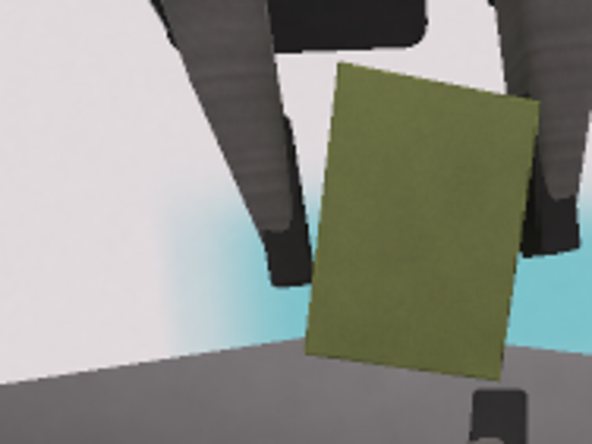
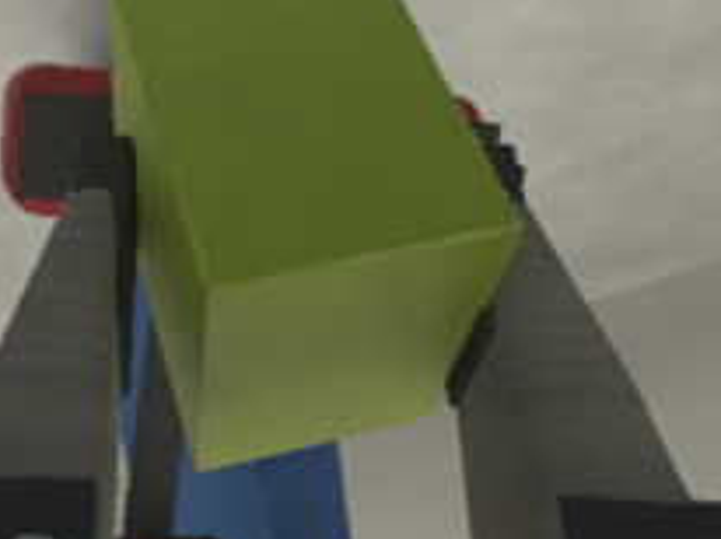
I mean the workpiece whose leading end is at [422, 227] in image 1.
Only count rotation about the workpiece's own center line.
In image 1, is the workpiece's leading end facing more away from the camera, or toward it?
toward
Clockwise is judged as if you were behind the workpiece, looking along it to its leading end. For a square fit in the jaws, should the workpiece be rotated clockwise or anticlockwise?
clockwise
